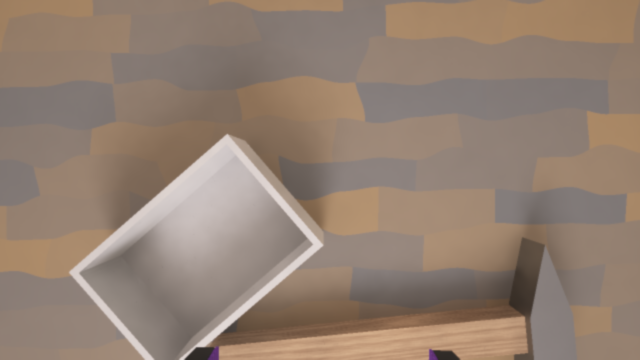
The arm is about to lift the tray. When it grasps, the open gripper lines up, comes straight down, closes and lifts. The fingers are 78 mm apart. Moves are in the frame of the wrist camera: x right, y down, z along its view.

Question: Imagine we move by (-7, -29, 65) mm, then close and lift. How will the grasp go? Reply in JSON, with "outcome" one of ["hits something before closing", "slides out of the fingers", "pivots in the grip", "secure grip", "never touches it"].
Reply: {"outcome": "never touches it"}

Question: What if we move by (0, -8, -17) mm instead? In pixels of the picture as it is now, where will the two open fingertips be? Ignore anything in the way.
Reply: (204, 351) and (444, 354)

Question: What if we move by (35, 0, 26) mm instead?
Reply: (314, 325) and (491, 328)

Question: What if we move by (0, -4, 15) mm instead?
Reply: (229, 324) and (417, 327)
